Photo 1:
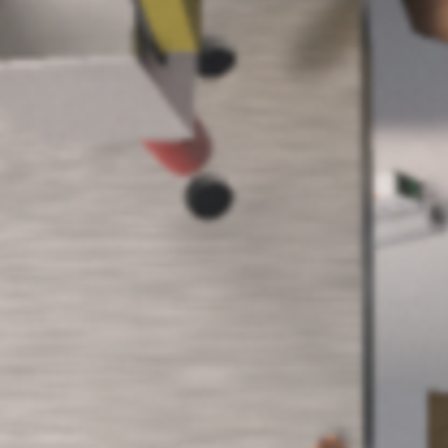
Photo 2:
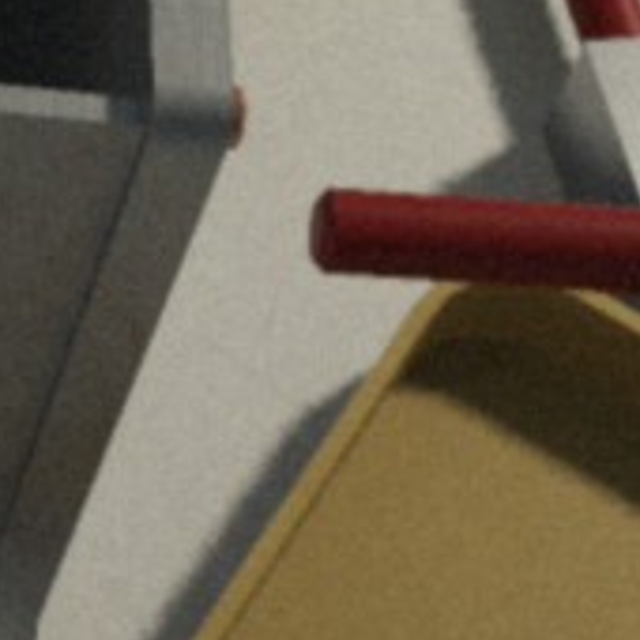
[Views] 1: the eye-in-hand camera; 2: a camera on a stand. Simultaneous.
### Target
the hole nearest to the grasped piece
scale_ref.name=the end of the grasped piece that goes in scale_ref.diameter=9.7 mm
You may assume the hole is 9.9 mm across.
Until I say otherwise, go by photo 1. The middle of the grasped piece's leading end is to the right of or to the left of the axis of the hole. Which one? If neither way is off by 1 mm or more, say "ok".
ok
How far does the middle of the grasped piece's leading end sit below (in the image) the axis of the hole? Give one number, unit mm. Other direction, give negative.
-2.2
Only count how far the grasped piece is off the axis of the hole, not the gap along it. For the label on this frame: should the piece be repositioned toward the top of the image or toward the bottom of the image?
Bottom
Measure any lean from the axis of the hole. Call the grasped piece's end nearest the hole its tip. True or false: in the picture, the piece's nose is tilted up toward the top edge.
True
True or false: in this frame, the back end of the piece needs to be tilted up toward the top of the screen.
True
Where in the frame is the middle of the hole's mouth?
(209, 196)
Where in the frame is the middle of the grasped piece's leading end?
(186, 150)
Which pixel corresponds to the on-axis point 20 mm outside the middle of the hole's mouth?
(190, 167)
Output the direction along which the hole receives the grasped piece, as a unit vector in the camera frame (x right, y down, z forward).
[0.07, 0.19, 0.98]
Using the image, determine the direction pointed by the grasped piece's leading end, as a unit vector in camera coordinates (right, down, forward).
[0.07, 0.14, 0.99]
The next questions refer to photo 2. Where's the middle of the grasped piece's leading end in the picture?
(315, 229)
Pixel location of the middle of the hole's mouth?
(112, 199)
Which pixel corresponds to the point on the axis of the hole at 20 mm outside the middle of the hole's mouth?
(292, 217)
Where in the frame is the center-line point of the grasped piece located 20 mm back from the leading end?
(494, 242)
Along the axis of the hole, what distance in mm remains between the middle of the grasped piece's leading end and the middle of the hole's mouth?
23.1 mm
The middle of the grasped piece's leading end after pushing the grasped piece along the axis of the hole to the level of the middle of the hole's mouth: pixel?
(108, 208)
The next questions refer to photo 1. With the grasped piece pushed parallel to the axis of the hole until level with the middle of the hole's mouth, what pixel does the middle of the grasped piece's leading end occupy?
(208, 184)
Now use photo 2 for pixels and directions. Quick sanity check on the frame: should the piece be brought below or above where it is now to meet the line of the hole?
Above
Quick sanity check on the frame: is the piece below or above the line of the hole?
Below
